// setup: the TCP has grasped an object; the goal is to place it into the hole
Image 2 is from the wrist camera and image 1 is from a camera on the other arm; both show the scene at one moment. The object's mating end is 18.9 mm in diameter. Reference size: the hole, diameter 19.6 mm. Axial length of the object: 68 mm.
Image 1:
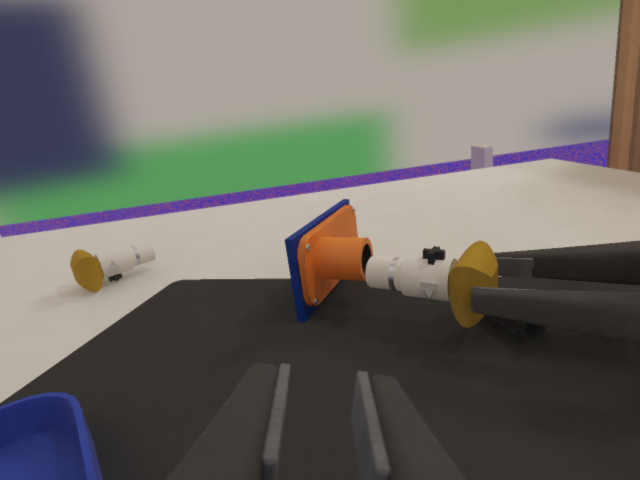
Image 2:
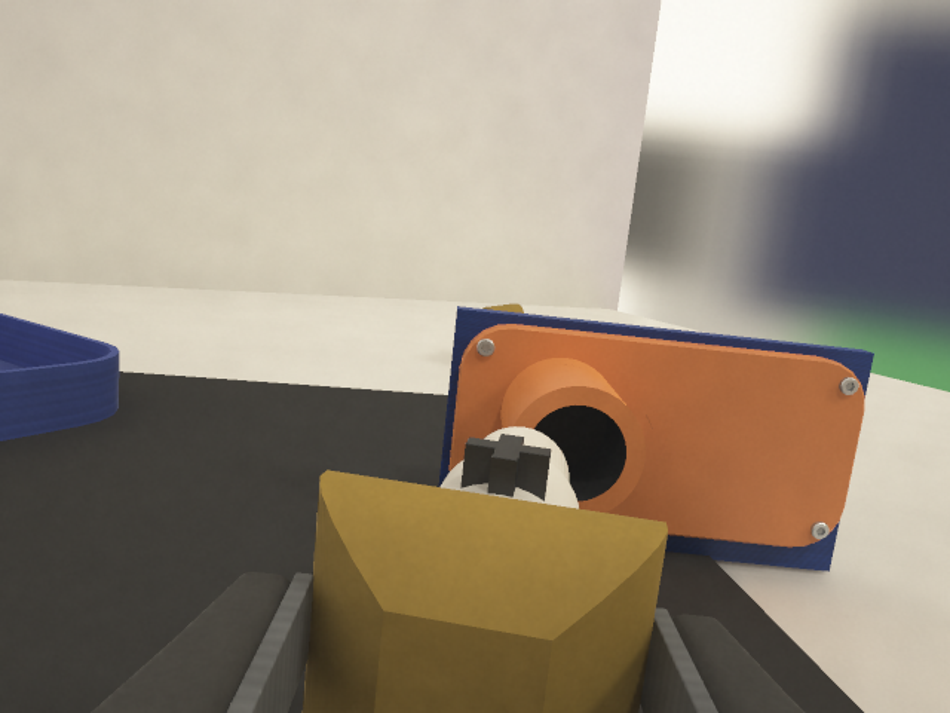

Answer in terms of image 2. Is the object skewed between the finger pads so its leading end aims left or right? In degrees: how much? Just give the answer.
Right, 8°
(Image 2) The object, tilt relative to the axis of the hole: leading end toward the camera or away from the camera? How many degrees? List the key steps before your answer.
Leading end at (518, 474)
50 mm back along its center line: (483, 603)
If it were straight, that would be at (543, 612)
The difference has a component of 23.4 px toward the camera
At about 7.65 px/mm, that's 23.4 / 7.65 = 3.1 mm
Its tail end leans asin(3.1 / 50) = 4° that way, so its leading end points away from the camera
Final answer: Away, 4°
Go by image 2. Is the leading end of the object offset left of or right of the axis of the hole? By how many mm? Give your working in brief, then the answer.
Leading end at (518, 474), hole at (576, 453)
Gap along the axis ≈ 6.6 mm
Pushed straight in, it lands at (516, 463)
Its miss has a component of 60.0 px left
Scale that way ≈ 5.13 px/mm
Offset = 60.0 / 5.13 = 11.7 mm
Final answer: Left, 11.7 mm
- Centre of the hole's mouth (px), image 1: (366, 259)
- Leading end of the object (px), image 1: (372, 271)
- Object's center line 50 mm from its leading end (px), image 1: (458, 280)
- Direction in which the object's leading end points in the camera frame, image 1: [-0.84, -0.05, 0.54]
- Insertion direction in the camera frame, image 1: [-0.91, -0.01, 0.41]
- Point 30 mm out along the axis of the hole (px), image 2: (602, 513)
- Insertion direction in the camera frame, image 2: [0.00, -0.18, 0.98]
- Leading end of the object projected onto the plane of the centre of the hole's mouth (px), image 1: (361, 271)
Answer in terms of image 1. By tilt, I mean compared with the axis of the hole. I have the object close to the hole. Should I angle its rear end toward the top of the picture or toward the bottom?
Top
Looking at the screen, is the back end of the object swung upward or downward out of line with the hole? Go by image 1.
downward
